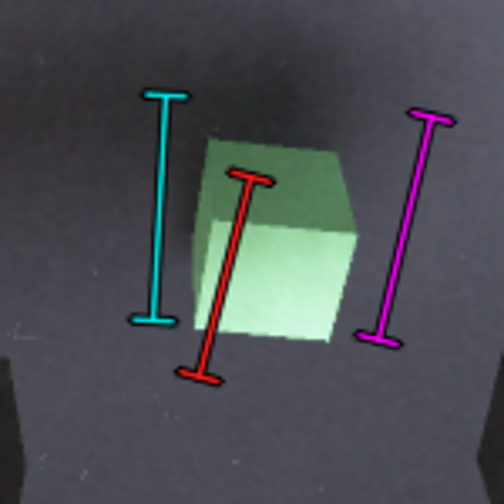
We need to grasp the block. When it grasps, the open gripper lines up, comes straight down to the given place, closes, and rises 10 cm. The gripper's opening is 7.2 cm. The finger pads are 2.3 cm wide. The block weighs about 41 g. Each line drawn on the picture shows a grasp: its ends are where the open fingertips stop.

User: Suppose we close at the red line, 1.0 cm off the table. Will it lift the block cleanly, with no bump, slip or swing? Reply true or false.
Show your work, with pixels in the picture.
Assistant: Open fingertips: [199, 376] and [251, 177]
Way in: a finger hits the block at [212, 231].
Answer: false
